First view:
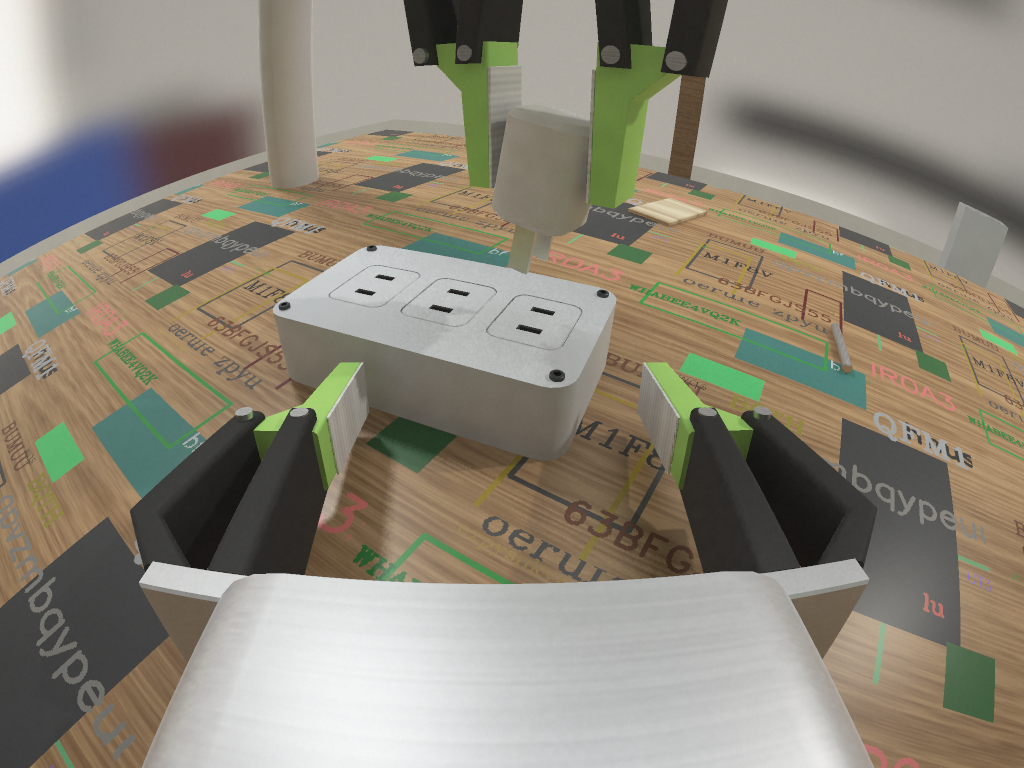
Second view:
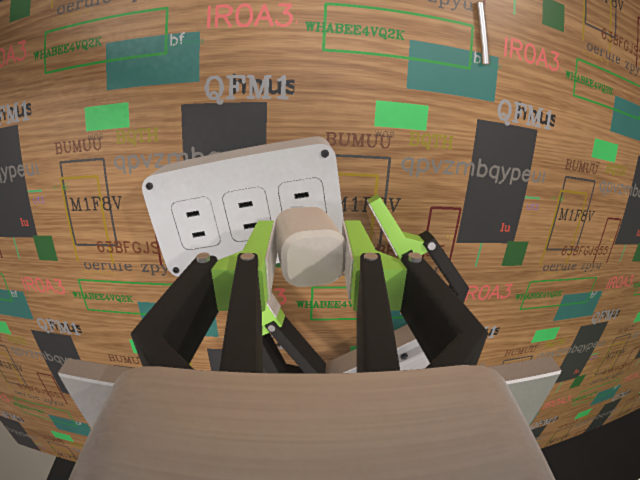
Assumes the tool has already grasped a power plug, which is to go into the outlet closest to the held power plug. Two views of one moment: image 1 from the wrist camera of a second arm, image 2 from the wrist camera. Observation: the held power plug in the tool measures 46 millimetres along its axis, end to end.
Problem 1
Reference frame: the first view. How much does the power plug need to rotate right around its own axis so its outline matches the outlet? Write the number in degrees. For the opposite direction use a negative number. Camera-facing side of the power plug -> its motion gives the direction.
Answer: 8
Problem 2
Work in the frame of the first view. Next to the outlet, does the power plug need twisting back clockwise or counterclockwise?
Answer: counterclockwise
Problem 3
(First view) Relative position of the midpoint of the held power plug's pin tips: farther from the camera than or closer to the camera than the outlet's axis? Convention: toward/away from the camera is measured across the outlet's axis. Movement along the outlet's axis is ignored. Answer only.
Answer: Farther
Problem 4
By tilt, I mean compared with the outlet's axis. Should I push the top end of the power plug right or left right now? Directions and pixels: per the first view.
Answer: Left
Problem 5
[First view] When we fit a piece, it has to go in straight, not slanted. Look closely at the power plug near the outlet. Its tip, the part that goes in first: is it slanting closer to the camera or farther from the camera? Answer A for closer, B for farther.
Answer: B
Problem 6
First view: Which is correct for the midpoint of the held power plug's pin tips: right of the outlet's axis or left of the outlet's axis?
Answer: Left
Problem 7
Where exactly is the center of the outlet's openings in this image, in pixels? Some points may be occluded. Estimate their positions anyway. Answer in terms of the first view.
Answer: (536, 319)
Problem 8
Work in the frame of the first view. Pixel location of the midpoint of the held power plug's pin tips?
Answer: (528, 263)
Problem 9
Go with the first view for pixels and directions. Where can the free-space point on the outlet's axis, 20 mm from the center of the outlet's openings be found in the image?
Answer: (540, 262)
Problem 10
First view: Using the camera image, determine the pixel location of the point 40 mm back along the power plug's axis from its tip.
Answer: (556, 137)
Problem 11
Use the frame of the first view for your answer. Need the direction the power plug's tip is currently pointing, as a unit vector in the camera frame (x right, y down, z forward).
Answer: [-0.18, 0.74, 0.65]
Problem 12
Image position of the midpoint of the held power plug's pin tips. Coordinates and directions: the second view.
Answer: (296, 219)
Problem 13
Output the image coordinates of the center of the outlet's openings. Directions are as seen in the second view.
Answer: (303, 206)
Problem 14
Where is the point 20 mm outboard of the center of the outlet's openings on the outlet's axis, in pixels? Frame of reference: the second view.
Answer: (304, 219)
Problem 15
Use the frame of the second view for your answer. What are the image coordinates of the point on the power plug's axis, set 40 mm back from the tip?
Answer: (312, 254)
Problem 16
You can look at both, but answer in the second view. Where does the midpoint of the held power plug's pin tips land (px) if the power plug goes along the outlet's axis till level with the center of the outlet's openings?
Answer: (296, 206)
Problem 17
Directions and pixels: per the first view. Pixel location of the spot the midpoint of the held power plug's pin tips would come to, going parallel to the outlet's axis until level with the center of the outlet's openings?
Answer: (525, 316)
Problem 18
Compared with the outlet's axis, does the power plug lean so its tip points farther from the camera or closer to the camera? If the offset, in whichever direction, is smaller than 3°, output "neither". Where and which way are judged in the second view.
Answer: neither
